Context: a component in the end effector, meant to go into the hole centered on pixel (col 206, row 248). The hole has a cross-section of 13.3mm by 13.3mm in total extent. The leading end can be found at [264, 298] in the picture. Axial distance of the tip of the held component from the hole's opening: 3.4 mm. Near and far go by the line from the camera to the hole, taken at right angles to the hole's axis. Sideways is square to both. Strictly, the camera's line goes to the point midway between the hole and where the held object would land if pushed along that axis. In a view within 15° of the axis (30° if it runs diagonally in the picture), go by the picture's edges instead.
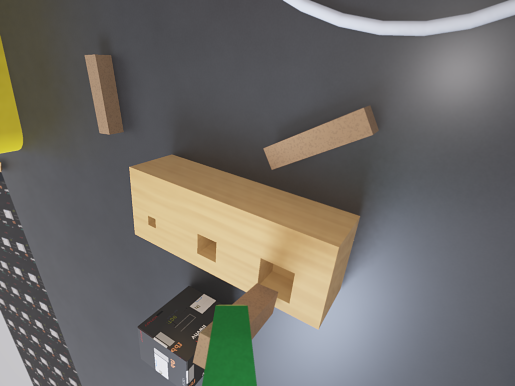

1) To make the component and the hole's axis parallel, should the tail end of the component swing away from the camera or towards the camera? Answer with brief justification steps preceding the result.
If it were straight, the component would be seen about 49° from end-on
It's seen about 30° from end-on
Its tail end leans 49 - 30 = 19° towards the camera, so its leading end points away from the camera
Answer: Away
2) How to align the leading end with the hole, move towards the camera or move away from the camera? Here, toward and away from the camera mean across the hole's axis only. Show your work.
Leading end at [264, 298], hole at [206, 248]
Gap along the axis ≈ 3.4 mm
Pushed straight in, it lands at [268, 294]
Its miss has a component of 17.4 px towards the camera
Scale that way ≈ 1.28 px/mm
Offset = 17.4 / 1.28 = 13.6 mm
Answer: Away
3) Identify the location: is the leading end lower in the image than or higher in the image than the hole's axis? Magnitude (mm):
Lower, 39.2 mm
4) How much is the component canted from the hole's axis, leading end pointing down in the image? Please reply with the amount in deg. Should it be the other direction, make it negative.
+4
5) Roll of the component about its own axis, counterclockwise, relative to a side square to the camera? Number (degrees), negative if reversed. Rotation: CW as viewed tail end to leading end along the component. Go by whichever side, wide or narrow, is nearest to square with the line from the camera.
+26
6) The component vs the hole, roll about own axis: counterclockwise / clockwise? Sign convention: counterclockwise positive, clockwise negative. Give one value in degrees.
0
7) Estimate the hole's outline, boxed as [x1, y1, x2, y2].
[197, 233, 216, 262]
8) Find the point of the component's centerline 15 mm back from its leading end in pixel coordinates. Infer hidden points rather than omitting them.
[253, 310]
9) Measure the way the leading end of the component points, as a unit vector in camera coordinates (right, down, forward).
[0.38, -0.06, 0.92]
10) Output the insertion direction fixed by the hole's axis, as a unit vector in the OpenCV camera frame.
[0.52, -0.31, 0.79]
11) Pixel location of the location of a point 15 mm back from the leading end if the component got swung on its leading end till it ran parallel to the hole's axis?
[248, 317]
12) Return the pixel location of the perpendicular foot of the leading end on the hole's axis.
[202, 251]
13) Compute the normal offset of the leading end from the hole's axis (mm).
41.5 mm
